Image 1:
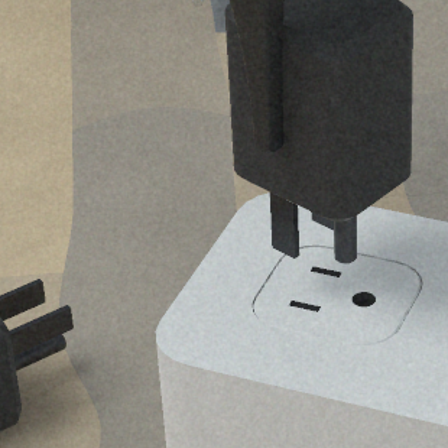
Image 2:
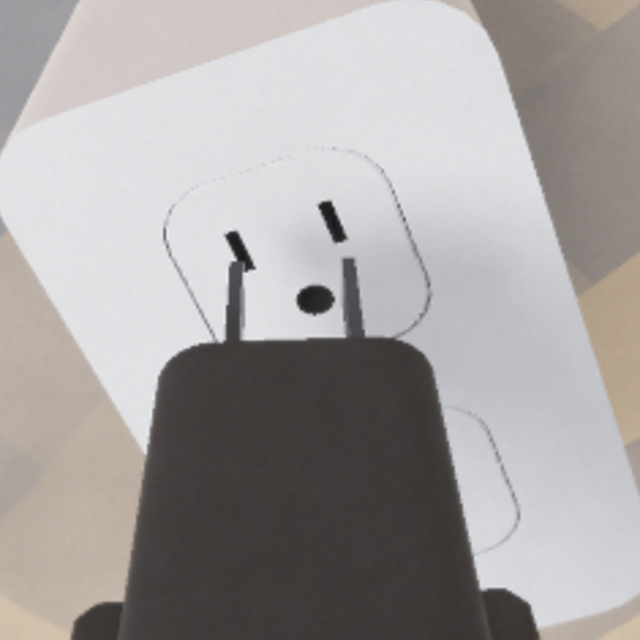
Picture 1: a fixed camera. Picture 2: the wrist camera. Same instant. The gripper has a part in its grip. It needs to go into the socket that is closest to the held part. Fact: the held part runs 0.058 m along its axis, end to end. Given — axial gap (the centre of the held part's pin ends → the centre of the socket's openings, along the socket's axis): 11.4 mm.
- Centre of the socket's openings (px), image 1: (337,293)
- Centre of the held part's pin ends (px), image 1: (324,248)
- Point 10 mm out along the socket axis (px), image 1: (337,256)
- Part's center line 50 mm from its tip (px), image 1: (319,39)
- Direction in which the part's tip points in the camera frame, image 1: [0.00, 0.76, 0.65]
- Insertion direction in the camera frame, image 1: [0.00, 0.76, 0.65]
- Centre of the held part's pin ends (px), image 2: (293,314)
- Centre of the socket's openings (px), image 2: (299,266)
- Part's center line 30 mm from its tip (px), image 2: (301,570)
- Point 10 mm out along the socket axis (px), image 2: (302,323)
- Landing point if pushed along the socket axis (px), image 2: (292,249)
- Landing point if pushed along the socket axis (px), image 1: (325,290)
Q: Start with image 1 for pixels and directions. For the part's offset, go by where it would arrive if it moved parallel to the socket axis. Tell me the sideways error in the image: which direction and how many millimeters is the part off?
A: Left, 2.7 mm
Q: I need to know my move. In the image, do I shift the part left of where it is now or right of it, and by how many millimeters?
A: Right of it, 2.7 mm
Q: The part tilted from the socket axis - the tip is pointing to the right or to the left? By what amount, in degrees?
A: 0 degrees
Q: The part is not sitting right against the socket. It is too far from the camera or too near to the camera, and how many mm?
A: Too far from the camera, by 1.1 mm.
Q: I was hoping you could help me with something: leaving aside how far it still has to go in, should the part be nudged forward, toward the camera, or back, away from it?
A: forward
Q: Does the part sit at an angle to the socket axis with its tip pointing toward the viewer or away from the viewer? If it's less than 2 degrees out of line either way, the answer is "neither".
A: neither
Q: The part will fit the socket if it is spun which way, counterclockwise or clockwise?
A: counterclockwise
